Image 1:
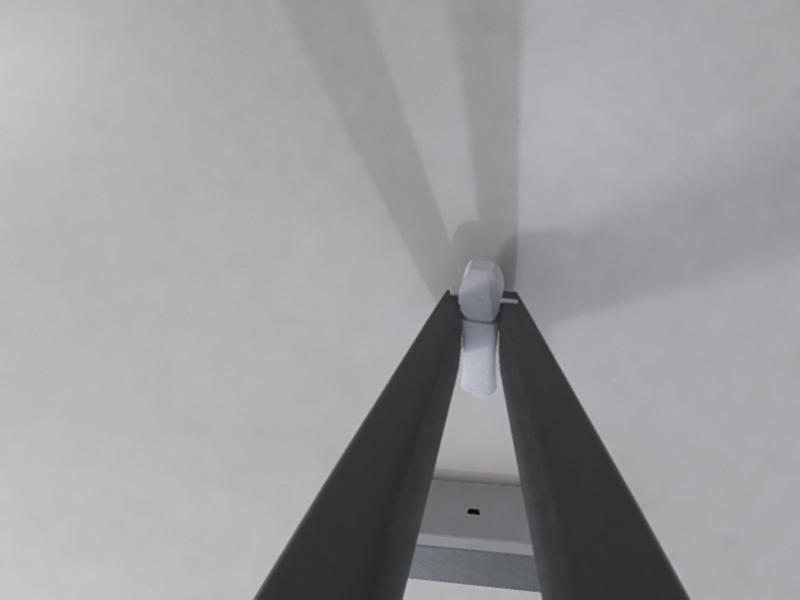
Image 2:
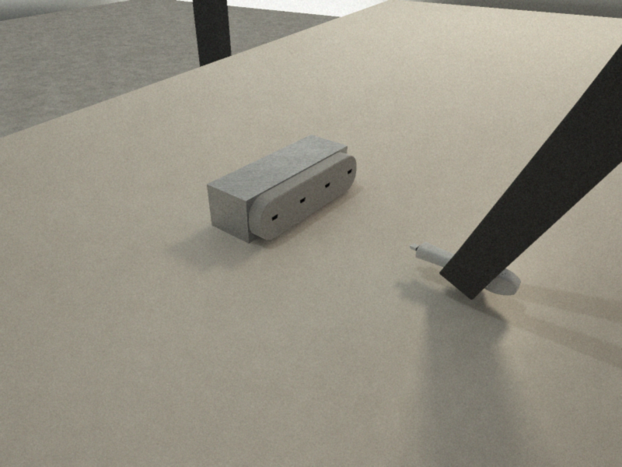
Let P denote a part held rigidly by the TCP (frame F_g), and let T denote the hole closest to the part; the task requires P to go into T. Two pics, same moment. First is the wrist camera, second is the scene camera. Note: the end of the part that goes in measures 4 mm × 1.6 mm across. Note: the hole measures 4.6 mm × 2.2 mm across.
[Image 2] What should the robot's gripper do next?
Twist the part 9 deg counterclockwise, as seen from its rear end. Move the part 0.9 mm toward the top of the picture and 0.6 mm to the near side. Then push it straight in.
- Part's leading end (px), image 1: x=478, y=396
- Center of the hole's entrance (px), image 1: x=473, y=511
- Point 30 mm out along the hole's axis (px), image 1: x=475, y=464
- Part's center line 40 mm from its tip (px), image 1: x=481, y=291
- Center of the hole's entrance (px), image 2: x=302, y=200
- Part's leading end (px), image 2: x=411, y=245
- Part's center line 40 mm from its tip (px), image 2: x=498, y=280
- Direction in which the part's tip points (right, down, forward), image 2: [-0.80, -0.34, 0.50]
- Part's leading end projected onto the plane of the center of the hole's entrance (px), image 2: x=302, y=202
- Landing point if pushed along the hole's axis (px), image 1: x=473, y=508
